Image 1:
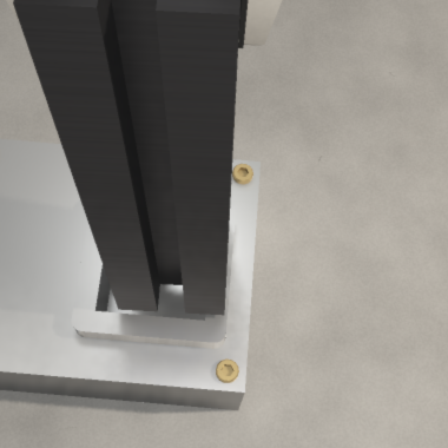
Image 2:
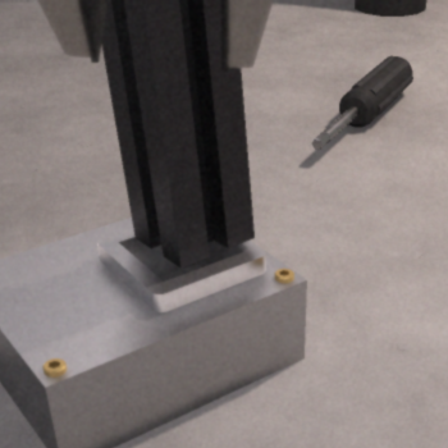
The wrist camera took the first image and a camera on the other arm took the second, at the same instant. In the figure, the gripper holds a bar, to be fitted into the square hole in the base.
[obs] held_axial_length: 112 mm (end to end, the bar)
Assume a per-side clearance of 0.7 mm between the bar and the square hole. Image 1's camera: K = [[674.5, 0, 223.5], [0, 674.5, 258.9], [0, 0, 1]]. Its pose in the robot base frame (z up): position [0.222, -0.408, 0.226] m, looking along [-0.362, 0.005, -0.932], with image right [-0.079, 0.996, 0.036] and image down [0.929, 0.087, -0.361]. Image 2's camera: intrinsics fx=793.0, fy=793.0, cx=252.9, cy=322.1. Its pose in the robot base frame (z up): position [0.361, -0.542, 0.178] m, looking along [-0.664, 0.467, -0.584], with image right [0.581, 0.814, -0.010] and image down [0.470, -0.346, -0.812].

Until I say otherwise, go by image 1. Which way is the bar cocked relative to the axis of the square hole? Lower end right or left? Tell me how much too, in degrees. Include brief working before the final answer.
Lower end at (175, 264)
50 mm back along its center line: (165, 169)
If it were straight, that would be at (168, 184)
The difference has a component of 1.9 px left
At about 4.49 px/mm, that's 1.9 / 4.49 = 0.4 mm
Its top leans asin(0.4 / 50) = 0° that way
Answer: 0 degrees
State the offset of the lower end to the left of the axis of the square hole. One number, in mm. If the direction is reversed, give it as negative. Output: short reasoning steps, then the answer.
Lower end at (175, 264), square hole at (156, 264)
Gap along the axis ≈ 1.6 mm
Pushed straight in, it lands at (175, 266)
Its miss has a component of 18.9 px right
Scale that way ≈ 3.42 px/mm
Offset = 18.9 / 3.42 = 5.5 mm
Answer: -5.5
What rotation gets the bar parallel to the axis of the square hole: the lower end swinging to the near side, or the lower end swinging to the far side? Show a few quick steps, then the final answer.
Lower end at (175, 264)
50 mm back along its center line: (165, 169)
If it were straight, that would be at (168, 184)
The difference has a component of 15.3 px to the far side
At about 3.99 px/mm, that's 15.3 / 3.99 = 3.8 mm
Its top leans asin(3.8 / 50) = 4° that way, so its lower end points to the near side
Answer: far side
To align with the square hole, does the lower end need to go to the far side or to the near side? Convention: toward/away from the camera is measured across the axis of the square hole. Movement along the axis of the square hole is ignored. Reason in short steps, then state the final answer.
Image 1: lower end at (175, 264), square hole at (156, 264)
Image 2: lower end at (194, 238), square hole at (180, 247)
Let g be the gap along the axis, d the offset away from image 1's camera, and s the offset to the right in image 1
s ≈ 5.5 mm
In image 1 it looks -0.8 mm out along the axis: 0.36 g + 0.93 d - 0.04 s = -0.8
In image 2 it looks 2.8 mm out along the axis: 0.87 g + 0.37 d + 0.34 s = 2.8
Solving: g = 1.6 mm, d = -1.2 mm
Answer: far side
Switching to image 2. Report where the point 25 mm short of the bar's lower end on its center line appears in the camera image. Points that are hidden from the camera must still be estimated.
(185, 170)
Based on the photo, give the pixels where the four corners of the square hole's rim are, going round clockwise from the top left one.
(118, 242), (194, 216), (244, 251), (164, 281)
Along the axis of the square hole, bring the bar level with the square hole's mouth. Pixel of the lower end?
(194, 242)
